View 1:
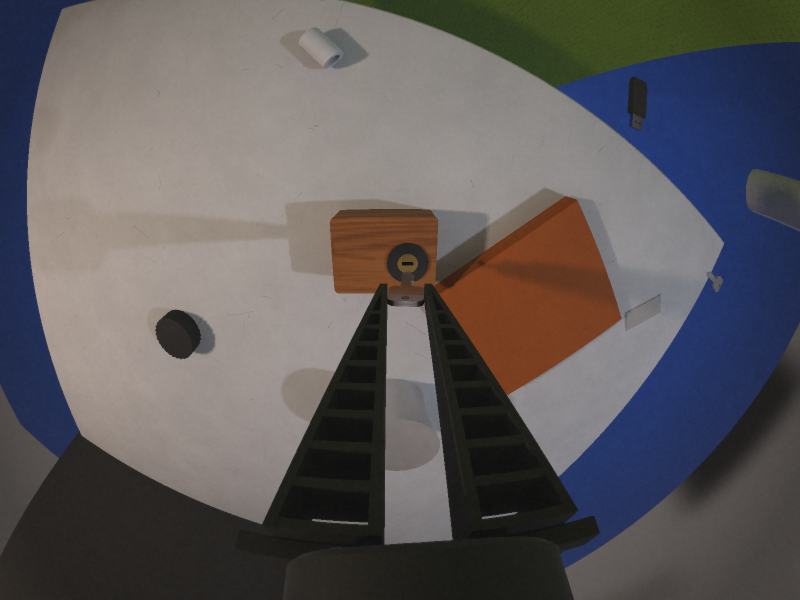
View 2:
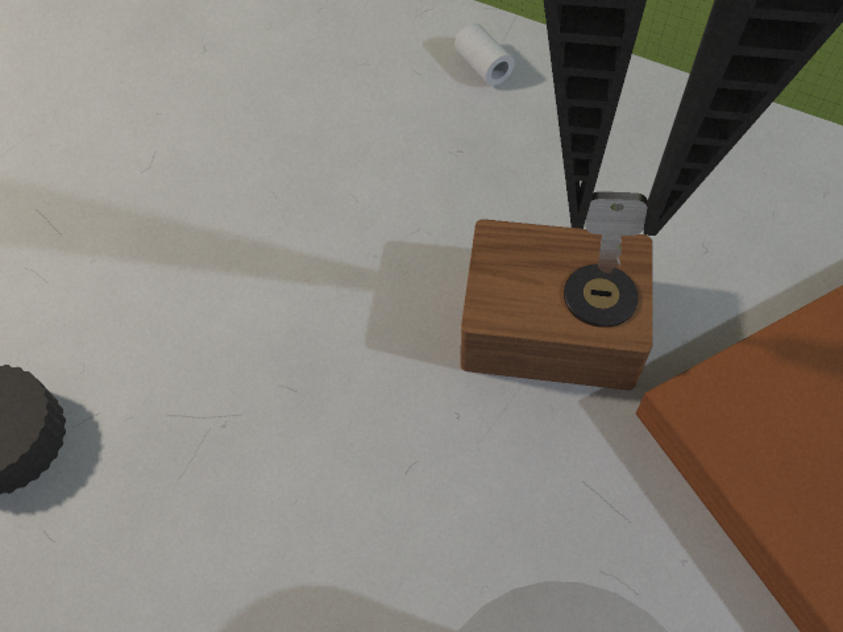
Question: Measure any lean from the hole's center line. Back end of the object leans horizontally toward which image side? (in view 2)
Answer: Left
